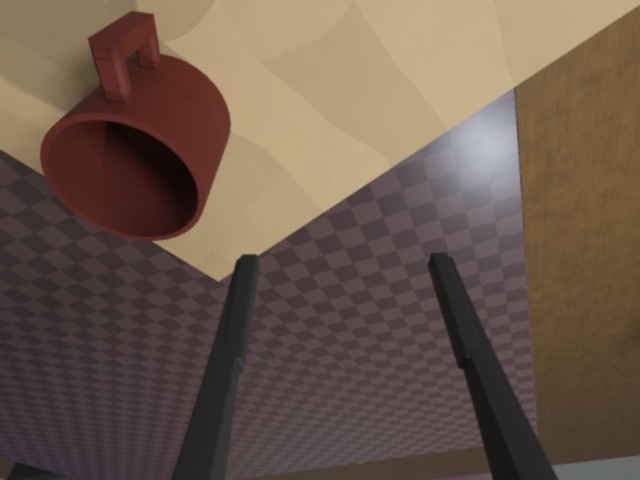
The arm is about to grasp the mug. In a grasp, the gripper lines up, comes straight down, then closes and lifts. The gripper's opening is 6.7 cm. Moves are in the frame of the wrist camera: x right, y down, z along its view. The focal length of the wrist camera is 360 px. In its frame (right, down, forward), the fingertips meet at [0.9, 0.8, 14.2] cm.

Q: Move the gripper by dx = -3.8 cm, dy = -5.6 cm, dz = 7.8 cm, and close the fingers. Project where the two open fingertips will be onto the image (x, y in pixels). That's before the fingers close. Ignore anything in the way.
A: [218, 161] and [328, 160]

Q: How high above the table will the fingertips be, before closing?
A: 5.8 cm

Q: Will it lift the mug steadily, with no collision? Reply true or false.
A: false
